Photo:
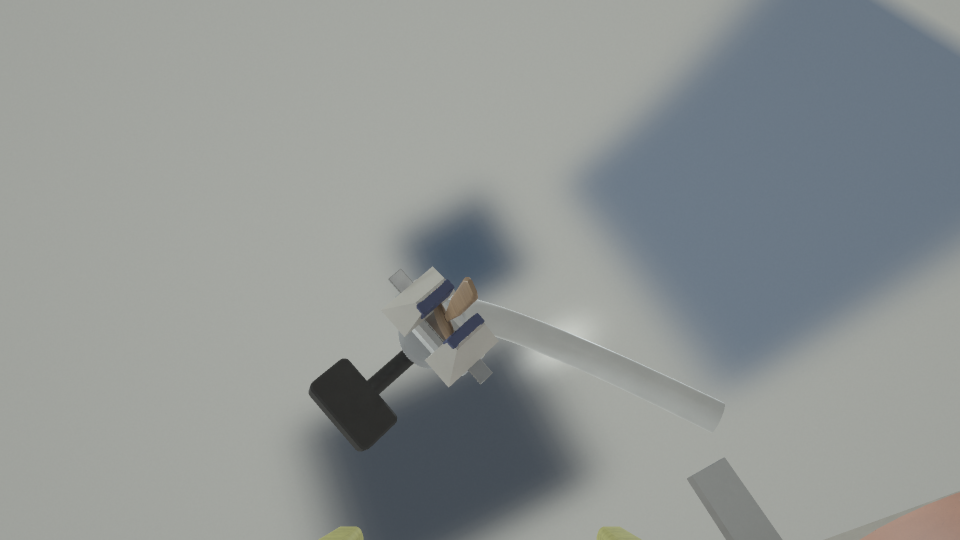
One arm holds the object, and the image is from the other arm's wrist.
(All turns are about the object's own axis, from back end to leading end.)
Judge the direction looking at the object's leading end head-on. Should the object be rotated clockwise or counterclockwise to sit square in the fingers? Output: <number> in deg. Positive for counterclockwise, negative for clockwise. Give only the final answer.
18

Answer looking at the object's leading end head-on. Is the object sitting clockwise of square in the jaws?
Yes

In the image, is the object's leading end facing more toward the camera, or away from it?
Toward
